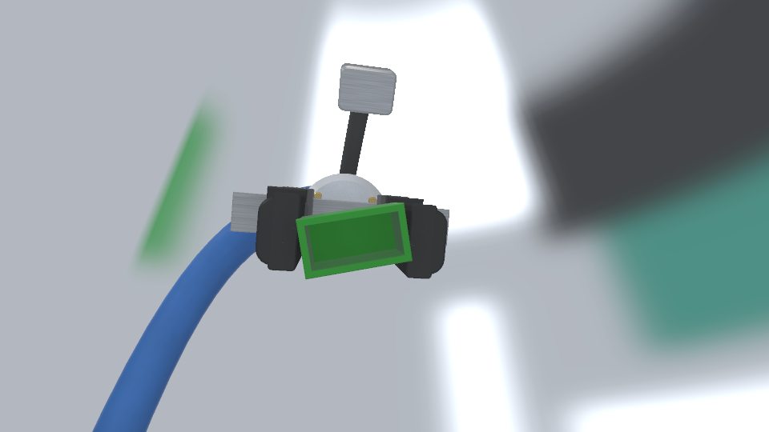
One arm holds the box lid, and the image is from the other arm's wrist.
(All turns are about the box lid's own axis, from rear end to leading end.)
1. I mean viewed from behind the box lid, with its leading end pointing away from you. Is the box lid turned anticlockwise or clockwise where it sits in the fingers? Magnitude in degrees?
13° clockwise
